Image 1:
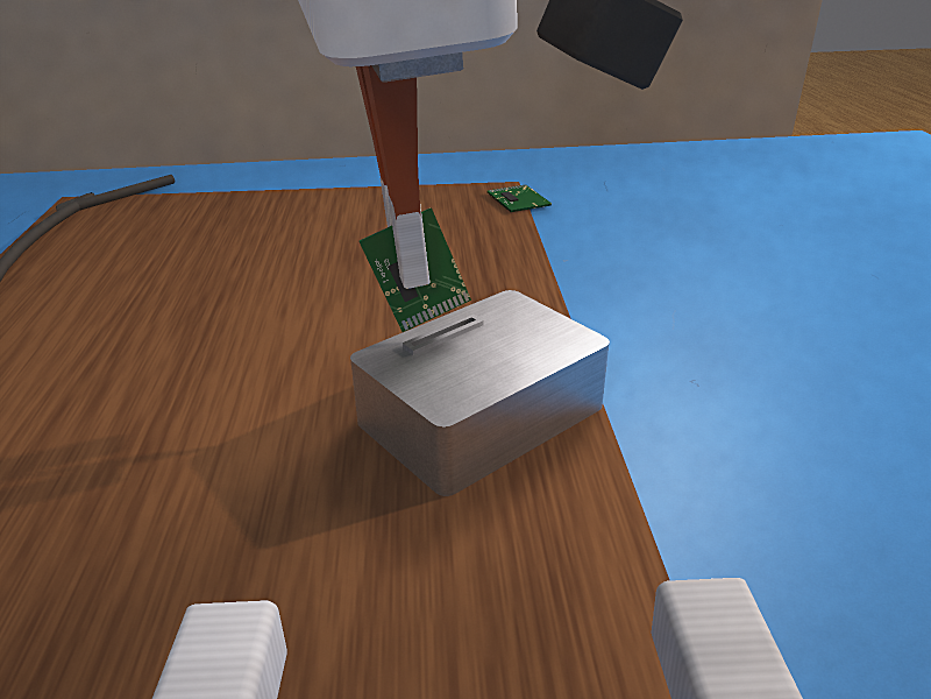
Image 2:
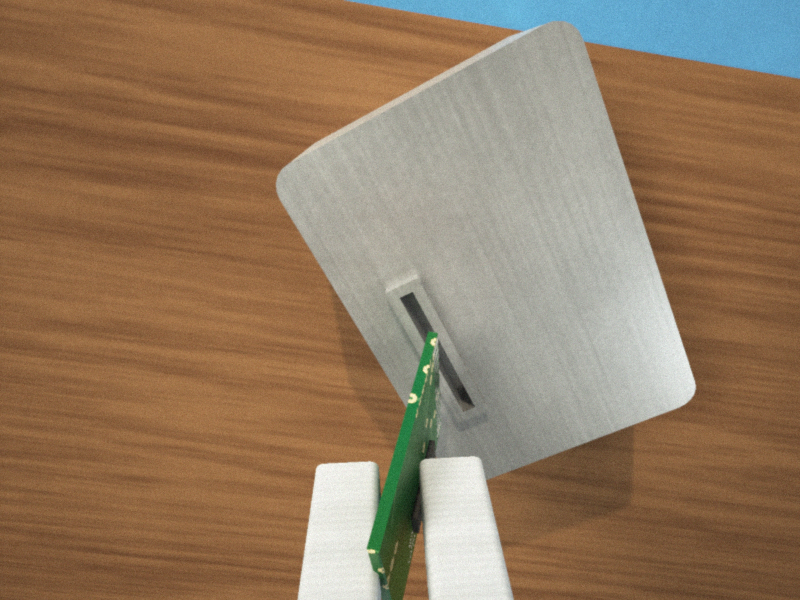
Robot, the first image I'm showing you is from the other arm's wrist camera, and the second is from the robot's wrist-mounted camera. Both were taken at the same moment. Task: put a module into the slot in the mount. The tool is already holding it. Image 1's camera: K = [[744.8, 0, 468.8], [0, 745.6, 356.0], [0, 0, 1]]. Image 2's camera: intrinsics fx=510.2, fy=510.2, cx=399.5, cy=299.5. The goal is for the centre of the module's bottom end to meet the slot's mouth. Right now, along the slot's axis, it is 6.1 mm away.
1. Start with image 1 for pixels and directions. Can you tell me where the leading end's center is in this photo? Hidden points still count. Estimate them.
[436, 315]
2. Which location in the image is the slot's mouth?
[444, 331]
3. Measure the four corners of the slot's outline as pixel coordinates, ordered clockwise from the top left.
[410, 343], [471, 317], [476, 319], [414, 346]
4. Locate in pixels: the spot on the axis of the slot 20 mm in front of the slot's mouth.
[442, 281]
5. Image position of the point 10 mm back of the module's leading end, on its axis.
[425, 291]
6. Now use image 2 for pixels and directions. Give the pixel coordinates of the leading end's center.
[435, 382]
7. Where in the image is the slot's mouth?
[439, 355]
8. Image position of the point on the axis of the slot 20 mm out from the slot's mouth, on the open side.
[447, 419]
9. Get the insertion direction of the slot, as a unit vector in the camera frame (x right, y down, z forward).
[0.00, -0.40, 0.91]
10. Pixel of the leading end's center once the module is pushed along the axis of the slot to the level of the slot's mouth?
[433, 365]
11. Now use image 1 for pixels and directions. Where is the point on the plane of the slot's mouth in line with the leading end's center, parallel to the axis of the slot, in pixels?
[437, 330]
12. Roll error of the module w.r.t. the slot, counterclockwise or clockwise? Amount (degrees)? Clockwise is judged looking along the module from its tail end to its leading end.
Clockwise, 25°
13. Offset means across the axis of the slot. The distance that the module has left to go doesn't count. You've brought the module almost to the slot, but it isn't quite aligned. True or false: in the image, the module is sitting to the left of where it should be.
True
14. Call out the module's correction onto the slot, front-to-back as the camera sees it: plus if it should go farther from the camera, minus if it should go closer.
-0.6 mm
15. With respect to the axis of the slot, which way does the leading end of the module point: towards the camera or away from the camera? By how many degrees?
Towards, 11°
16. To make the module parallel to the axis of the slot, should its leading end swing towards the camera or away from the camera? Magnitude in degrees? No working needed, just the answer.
Away, 11°
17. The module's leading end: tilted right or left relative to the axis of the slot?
Right
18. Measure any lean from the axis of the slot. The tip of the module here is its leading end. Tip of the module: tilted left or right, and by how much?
Right by 21°
